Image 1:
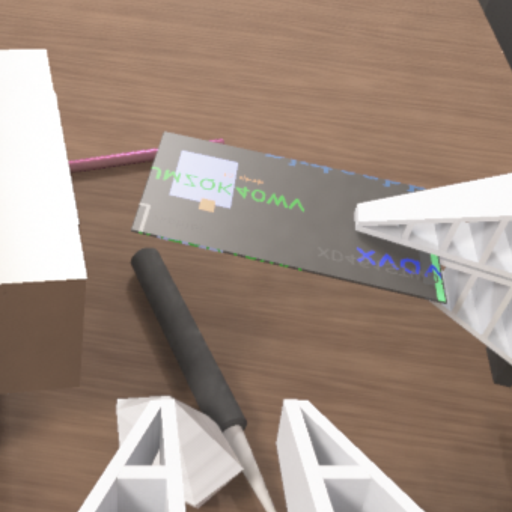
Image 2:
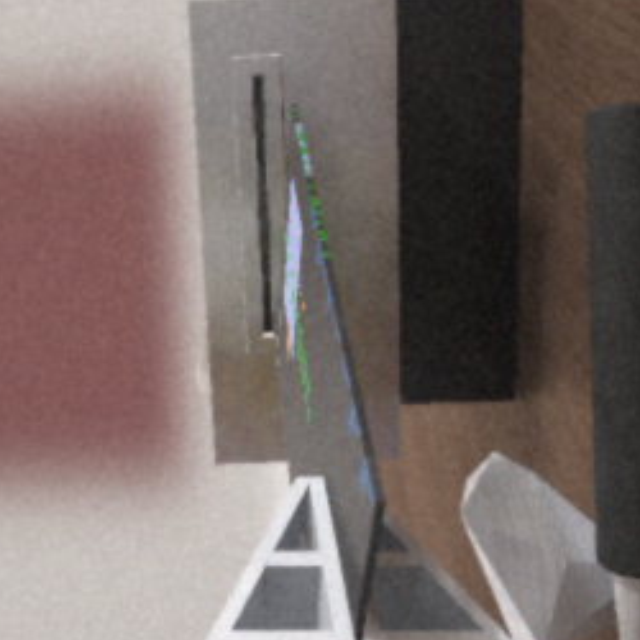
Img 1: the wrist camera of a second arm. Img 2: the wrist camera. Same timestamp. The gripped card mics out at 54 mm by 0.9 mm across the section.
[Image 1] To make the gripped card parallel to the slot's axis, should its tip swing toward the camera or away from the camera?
toward
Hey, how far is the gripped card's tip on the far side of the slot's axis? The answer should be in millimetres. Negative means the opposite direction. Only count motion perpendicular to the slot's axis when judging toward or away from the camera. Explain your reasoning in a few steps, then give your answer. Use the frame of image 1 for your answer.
Tip at [148, 177], slot at [66, 164]
Gap along the axis ≈ 24.8 mm
Pushed straight in, it lands at [66, 180]
Its miss has a component of 0.0 px away from the camera
Scale that way ≈ 0.34 px/mm
Offset = 0.0 / 0.34 = 0.0 mm
=> 0.0
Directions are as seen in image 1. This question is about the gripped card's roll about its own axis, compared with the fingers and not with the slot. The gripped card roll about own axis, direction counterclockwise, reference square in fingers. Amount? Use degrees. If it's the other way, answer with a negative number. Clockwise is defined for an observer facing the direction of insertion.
0
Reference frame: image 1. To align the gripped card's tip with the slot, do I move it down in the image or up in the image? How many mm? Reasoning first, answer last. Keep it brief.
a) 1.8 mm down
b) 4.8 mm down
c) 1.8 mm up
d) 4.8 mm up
Tip at [148, 177], slot at [66, 164]
Gap along the axis ≈ 24.8 mm
Pushed straight in, it lands at [66, 180]
Its miss has a component of 16.1 px down in the image
Scale that way ≈ 3.38 px/mm
Offset = 16.1 / 3.38 = 4.8 mm
=> d
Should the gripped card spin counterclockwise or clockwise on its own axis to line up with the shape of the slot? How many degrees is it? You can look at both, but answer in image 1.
counterclockwise, 4°
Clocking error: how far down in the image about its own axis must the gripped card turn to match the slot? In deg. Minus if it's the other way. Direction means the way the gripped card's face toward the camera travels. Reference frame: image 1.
4
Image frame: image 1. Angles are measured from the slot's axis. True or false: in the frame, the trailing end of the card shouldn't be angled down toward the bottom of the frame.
True
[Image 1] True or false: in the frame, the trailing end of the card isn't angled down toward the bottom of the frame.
False
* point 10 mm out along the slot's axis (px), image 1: [99, 163]
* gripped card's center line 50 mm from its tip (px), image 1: [313, 213]
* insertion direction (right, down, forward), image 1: [-0.98, 0.06, -0.17]
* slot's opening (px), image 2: [263, 209]
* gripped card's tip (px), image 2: [285, 242]
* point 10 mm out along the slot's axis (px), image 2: [263, 215]
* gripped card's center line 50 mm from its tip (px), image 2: [313, 434]
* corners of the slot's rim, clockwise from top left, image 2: [252, 78], [262, 78], [272, 331], [264, 332]
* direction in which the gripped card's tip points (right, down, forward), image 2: [0.00, -0.56, 0.83]
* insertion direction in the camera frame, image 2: [0.06, -0.22, 0.97]
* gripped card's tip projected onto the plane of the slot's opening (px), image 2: [281, 222]
